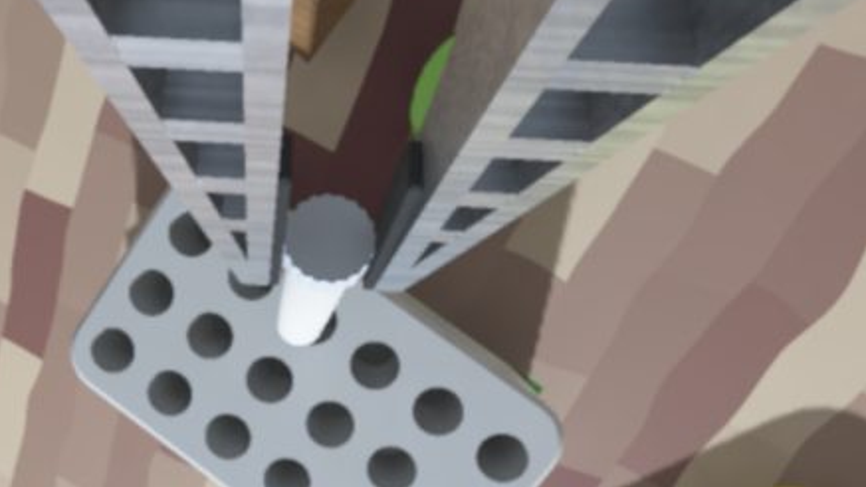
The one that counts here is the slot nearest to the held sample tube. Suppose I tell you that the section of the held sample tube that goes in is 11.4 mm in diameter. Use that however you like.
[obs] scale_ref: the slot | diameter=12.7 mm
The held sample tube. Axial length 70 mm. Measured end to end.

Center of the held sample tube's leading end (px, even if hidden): (299, 323)
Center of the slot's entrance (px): (312, 320)
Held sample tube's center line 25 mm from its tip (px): (307, 301)
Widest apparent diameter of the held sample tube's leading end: 41 px
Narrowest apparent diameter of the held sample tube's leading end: 40 px
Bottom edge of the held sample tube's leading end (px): (299, 343)
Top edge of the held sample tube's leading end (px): (299, 303)
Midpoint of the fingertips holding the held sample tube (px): (321, 269)
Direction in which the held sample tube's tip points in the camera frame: [-0.01, 0.23, 0.97]
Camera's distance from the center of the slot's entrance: 17.3 cm
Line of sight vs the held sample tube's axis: 11°
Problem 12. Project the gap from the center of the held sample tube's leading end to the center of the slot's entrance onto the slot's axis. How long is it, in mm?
Can't tell exactly when looking along the axis: roughly 0 to 8 mm. A look from the side would help.
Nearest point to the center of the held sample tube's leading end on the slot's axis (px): (311, 321)
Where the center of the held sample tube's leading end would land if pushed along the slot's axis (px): (300, 321)
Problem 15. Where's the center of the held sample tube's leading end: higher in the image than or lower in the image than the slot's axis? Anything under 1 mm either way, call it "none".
none
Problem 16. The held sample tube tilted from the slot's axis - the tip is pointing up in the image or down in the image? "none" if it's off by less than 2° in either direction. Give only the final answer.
Down
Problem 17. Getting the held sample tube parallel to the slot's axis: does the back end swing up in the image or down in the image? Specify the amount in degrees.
19° down
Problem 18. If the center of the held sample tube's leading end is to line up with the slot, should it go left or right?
Right
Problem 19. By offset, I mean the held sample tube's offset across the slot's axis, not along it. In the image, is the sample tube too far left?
Yes
